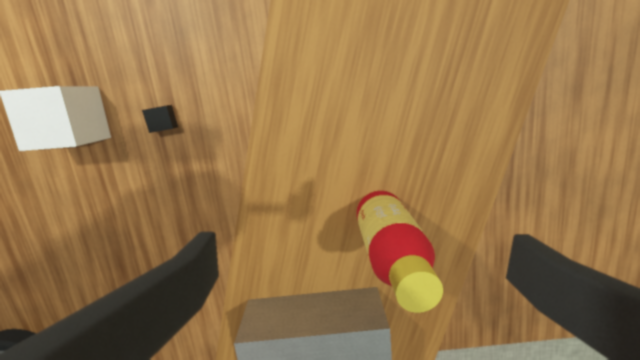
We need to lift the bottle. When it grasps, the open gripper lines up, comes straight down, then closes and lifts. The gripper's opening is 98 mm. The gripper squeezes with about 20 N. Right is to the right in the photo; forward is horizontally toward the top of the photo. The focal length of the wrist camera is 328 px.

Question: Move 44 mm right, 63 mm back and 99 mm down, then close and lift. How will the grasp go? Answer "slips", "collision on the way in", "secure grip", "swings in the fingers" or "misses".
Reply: secure grip

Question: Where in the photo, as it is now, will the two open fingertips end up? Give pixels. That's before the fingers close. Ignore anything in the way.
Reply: (332, 265) and (476, 266)

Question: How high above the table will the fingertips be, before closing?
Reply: 101 mm

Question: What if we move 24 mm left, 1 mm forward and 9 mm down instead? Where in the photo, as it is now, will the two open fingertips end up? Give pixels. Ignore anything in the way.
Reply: (155, 240) and (428, 242)

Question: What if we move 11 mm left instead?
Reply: (185, 255) and (478, 257)

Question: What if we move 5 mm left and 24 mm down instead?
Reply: (222, 226) and (464, 228)

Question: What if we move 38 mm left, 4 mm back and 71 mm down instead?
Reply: (186, 197) and (365, 199)

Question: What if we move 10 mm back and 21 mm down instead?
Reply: (234, 251) and (476, 253)

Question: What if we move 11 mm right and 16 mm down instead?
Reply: (258, 234) and (513, 236)

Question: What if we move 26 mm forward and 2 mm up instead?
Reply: (208, 182) and (525, 184)
